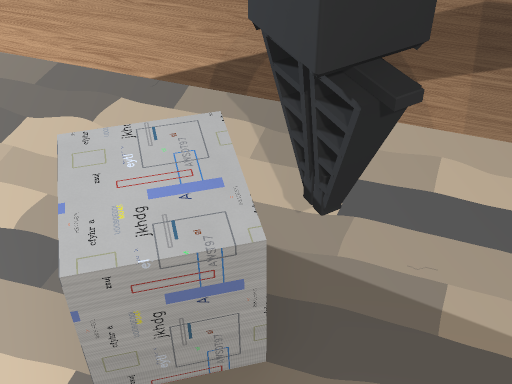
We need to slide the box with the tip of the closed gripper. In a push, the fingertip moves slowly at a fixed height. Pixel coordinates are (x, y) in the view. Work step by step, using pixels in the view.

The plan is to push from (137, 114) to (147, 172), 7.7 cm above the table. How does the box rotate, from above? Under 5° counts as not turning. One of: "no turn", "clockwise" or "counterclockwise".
Center of mass: (161, 248)
Looking along the push, its line passes 0.1 cm right of the center of mass.
That leaves almost no lever to turn it.
Answer: no turn
